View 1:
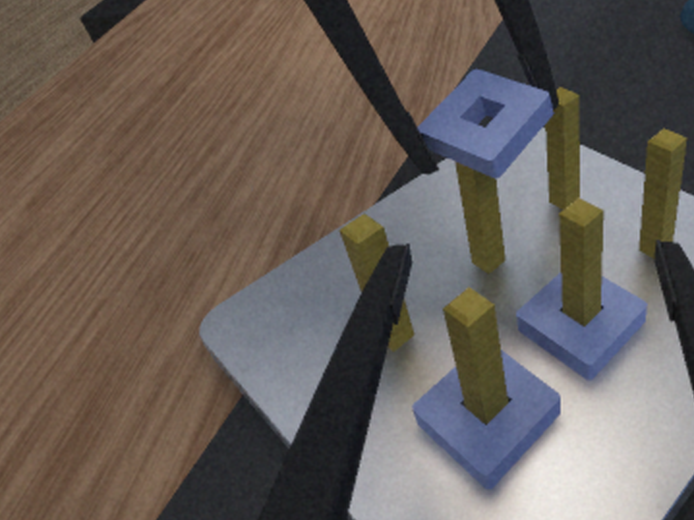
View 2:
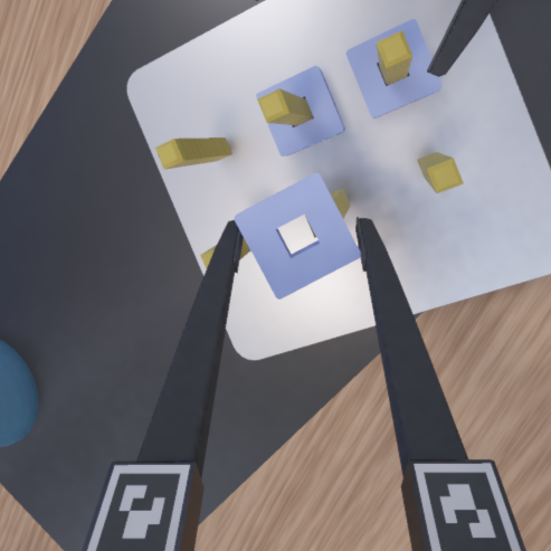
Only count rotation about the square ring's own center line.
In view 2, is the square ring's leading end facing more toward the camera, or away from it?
Away

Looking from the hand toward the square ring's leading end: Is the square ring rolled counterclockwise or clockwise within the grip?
Counterclockwise

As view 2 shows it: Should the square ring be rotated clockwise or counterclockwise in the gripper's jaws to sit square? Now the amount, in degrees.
Clockwise, 27.0 degrees
